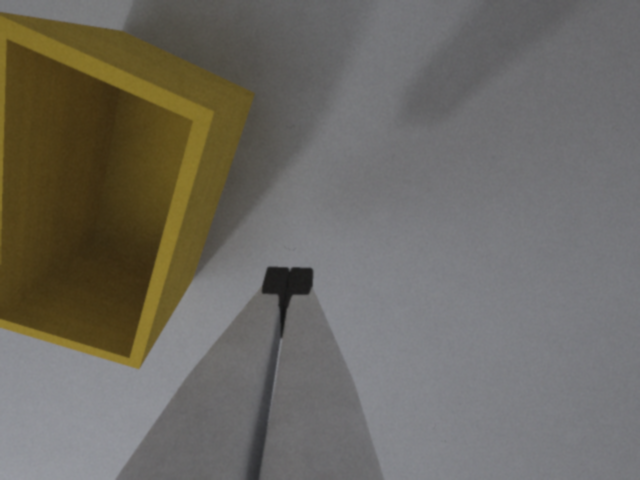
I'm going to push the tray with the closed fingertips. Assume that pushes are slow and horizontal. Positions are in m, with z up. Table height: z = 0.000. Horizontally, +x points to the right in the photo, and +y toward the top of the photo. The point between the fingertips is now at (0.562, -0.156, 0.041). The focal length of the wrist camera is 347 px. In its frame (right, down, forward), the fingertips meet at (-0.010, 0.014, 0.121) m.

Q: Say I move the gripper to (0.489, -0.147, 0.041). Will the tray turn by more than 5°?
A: Yes

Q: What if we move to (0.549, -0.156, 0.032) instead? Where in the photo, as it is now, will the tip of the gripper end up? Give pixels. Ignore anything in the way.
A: (255, 267)

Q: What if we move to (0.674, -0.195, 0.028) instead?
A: (556, 344)

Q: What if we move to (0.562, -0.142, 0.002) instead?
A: (296, 203)
